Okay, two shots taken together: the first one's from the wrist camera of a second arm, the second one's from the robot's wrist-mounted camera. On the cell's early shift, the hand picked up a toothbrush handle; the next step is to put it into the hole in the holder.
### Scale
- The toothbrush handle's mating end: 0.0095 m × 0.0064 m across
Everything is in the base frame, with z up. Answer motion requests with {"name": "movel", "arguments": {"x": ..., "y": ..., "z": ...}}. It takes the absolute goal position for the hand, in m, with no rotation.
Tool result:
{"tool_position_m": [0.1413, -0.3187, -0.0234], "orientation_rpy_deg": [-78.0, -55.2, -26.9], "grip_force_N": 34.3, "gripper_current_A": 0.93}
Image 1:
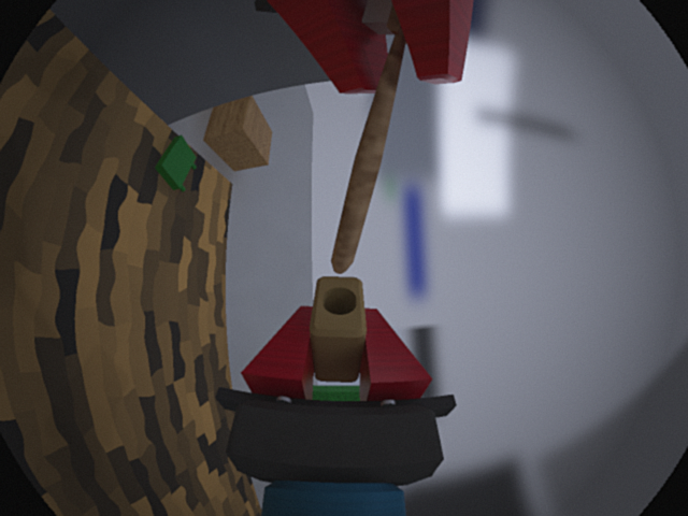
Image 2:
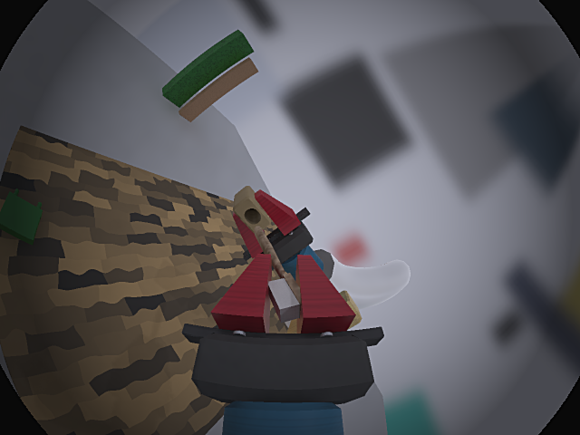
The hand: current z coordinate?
-0.0234
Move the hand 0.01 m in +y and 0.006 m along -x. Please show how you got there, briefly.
Now at [0.1413, -0.3187, -0.0234]
Move by [-0.0060, 0.0100, 0.0000]
x: 0.1413 - 0.0060 = 0.1353
y: -0.3187 + 0.0100 = -0.3087
z: -0.0234 + 0.0000 = -0.0234
Final answer: {"name": "movel", "arguments": {"x": 0.1353, "y": -0.3087, "z": -0.0234}}
